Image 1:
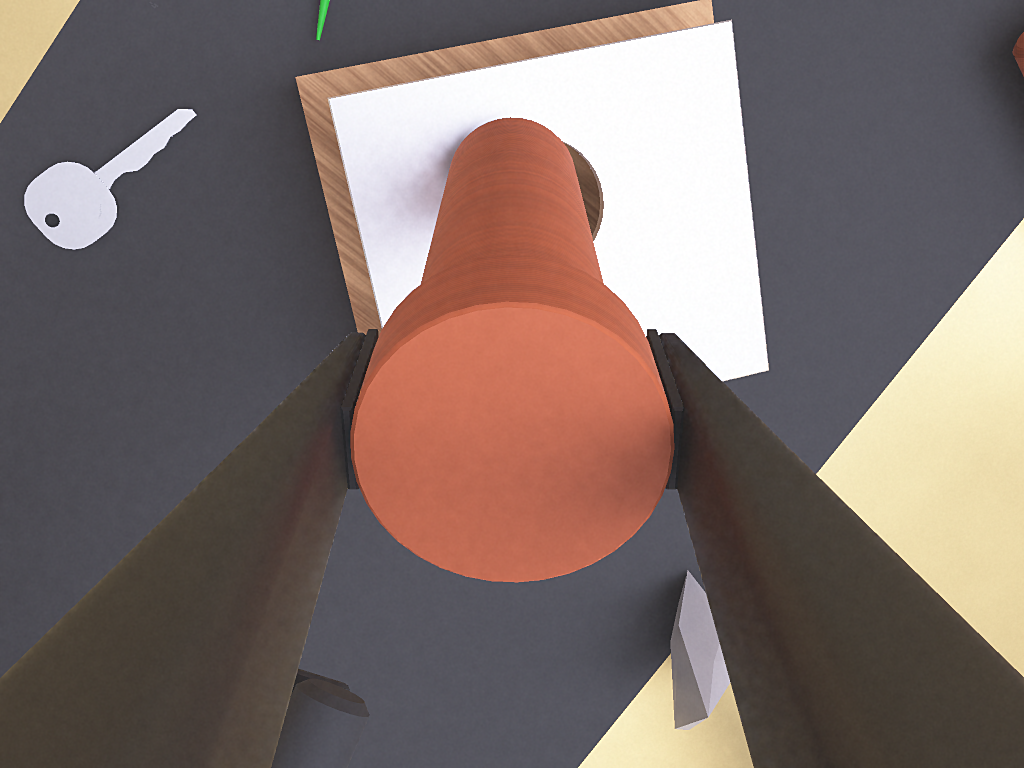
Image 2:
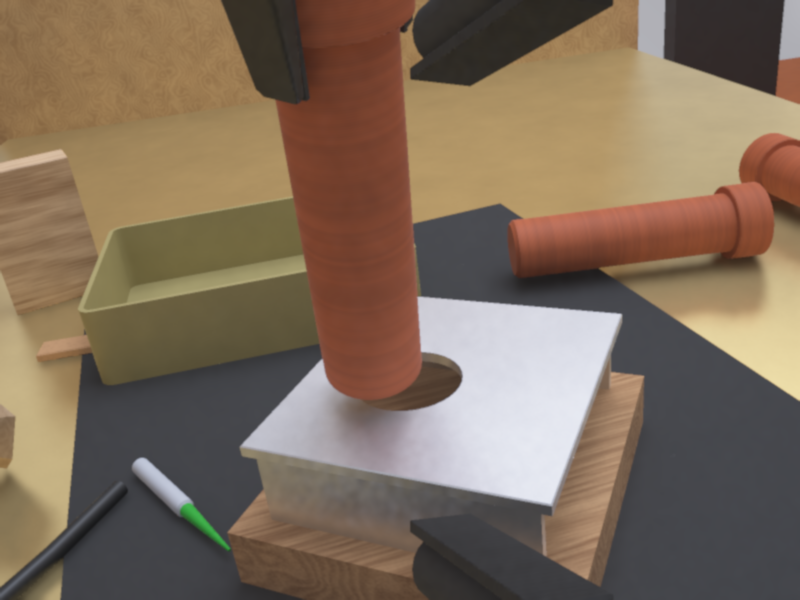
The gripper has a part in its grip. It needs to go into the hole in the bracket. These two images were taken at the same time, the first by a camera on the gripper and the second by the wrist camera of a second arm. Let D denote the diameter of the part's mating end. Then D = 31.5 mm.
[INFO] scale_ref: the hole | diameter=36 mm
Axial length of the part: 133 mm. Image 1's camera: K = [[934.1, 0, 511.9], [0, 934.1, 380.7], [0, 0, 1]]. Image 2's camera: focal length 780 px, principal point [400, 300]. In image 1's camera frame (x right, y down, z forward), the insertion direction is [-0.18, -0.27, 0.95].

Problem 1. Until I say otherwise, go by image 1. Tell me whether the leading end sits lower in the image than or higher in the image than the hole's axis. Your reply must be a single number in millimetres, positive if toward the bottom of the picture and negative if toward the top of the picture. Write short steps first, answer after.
Leading end at [512, 180], hole at [537, 207]
Gap along the axis ≈ 7.3 mm
Pushed straight in, it lands at [507, 178]
Its miss has a component of 29.6 px toward the top of the picture
Scale that way ≈ 3.94 px/mm
Offset = 29.6 / 3.94 = 7.5 mm
Final answer: -7.5
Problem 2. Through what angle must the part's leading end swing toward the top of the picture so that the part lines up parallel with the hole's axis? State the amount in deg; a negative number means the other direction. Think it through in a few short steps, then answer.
Leading end at [512, 180]
50 mm back along its center line: [512, 242]
If it were straight, that would be at [557, 197]
The difference has a component of 45.2 px toward the bottom of the picture
At about 5.06 px/mm, that's 45.2 / 5.06 = 8.9 mm
Its rear end leans asin(8.9 / 50) = 10° that way, so its leading end points toward the top of the picture
Final answer: -10
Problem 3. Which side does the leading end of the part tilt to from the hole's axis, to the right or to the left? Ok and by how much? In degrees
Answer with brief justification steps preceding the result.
Leading end at [512, 180]
50 mm back along its center line: [512, 242]
If it were straight, that would be at [557, 197]
The difference has a component of 42.9 px to the left
At about 4.92 px/mm, that's 42.9 / 4.92 = 8.7 mm
Its rear end leans asin(8.7 / 50) = 10° that way, so its leading end points to the right
Final answer: Right, 10°
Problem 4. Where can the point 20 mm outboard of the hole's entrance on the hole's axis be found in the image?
[553, 215]
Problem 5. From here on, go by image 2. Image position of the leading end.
[373, 367]
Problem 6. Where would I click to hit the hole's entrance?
[408, 379]
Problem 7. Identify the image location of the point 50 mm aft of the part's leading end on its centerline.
[358, 243]
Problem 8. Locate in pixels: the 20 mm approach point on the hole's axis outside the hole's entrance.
[401, 326]
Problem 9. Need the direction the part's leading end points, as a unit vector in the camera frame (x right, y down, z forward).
[0.07, 0.76, 0.65]
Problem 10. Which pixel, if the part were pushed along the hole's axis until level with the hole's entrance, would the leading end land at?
[376, 386]
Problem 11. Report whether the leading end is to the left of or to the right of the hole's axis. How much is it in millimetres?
Left, 10.8 mm
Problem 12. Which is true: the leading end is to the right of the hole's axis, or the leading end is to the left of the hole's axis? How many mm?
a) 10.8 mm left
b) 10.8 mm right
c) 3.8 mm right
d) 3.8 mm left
a
